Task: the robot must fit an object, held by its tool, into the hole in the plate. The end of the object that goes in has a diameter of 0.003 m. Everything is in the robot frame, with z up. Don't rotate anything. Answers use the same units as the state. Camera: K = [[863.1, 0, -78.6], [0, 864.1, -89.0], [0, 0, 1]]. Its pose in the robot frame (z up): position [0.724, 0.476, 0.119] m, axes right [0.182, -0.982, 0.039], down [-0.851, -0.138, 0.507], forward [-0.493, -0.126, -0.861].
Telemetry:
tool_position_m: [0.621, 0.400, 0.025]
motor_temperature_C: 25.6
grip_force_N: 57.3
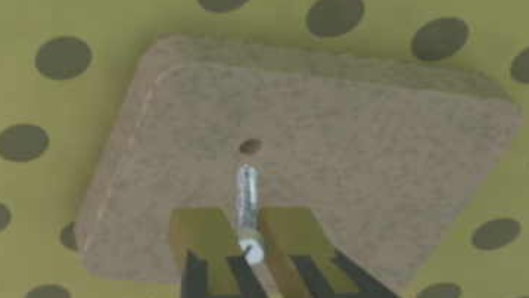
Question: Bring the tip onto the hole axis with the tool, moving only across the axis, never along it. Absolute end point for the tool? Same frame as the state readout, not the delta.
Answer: [0.623, 0.398, 0.025]
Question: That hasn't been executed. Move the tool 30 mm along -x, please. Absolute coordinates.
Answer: [0.591, 0.400, 0.025]
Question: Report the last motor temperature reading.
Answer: 25.6 C
